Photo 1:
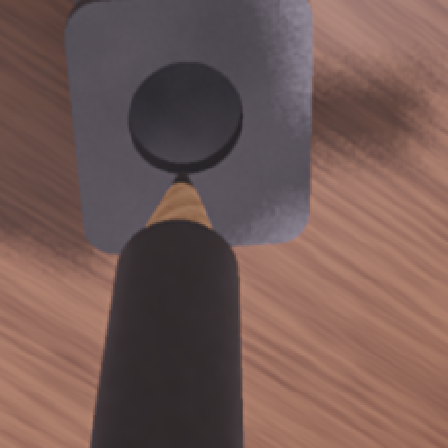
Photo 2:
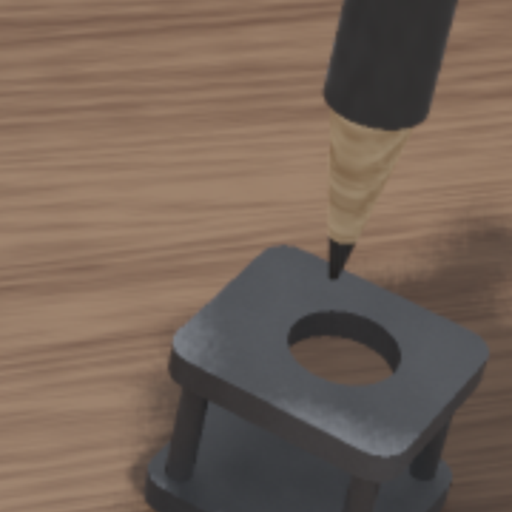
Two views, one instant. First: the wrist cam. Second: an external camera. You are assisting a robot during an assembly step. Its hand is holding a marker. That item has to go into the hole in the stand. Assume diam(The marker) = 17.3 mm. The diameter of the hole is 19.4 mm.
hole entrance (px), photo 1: (185, 119)
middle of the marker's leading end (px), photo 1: (182, 176)
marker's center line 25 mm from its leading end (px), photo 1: (178, 244)
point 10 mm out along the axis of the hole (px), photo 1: (186, 140)
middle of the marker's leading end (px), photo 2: (333, 277)
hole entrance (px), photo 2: (344, 347)
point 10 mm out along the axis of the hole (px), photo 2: (355, 302)
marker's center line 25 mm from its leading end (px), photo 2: (363, 153)
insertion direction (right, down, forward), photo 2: [-0.11, 0.76, 0.64]
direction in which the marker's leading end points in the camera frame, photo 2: [-0.12, 0.79, 0.60]
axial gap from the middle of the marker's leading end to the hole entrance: 11.9 mm
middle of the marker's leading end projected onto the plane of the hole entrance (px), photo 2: (320, 331)
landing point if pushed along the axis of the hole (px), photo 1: (181, 150)
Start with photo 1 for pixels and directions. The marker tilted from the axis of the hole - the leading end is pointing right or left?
right
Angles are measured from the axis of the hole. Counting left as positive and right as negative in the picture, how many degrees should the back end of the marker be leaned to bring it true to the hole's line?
-3°
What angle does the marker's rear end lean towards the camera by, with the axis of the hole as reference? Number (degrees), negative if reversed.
-1
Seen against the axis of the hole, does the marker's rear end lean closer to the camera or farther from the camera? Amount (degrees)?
1° farther
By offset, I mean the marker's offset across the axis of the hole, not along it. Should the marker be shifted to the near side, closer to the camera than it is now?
Yes
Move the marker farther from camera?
No
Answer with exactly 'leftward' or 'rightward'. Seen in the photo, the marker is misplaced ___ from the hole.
leftward
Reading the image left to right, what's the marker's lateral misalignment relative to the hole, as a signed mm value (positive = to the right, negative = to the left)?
-1.0 mm
